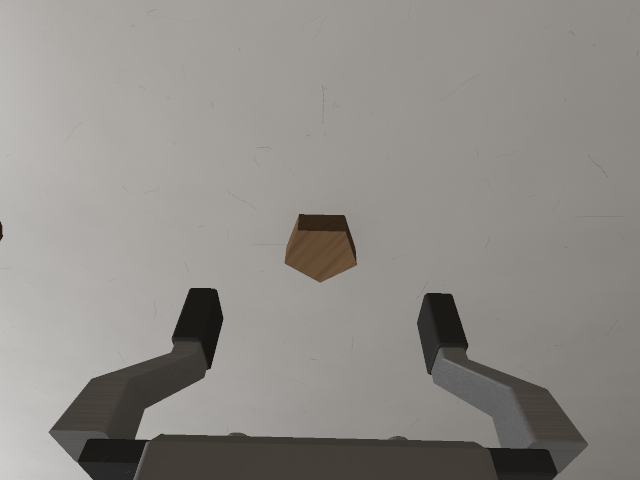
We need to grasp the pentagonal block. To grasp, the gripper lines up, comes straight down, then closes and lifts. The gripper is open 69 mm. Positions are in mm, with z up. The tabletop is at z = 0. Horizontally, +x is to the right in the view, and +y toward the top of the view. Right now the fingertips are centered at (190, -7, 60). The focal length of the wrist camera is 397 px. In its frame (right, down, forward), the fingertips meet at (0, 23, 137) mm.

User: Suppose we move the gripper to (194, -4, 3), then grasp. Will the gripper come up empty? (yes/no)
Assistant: yes

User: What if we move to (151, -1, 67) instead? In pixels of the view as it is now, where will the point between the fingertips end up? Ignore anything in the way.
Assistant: (198, 311)

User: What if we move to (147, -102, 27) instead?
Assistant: (244, 371)

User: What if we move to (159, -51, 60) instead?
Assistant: (245, 374)

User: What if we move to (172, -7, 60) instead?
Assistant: (267, 305)
